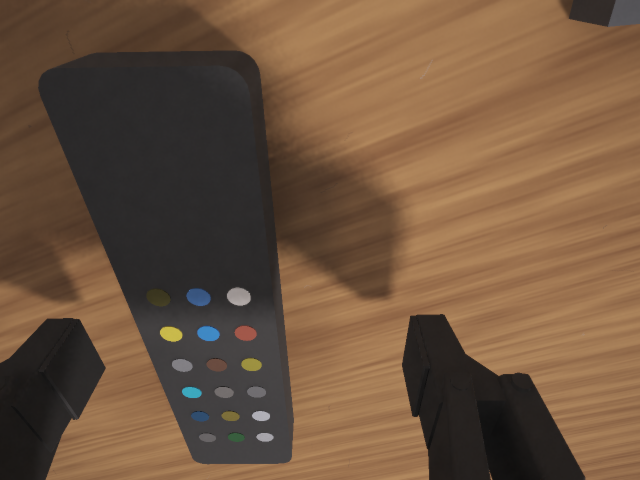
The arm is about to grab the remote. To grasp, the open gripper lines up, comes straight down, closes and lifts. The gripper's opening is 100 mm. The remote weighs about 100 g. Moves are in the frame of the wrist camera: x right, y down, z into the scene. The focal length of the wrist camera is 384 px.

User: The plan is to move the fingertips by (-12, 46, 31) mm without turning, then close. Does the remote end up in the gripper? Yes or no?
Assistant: No
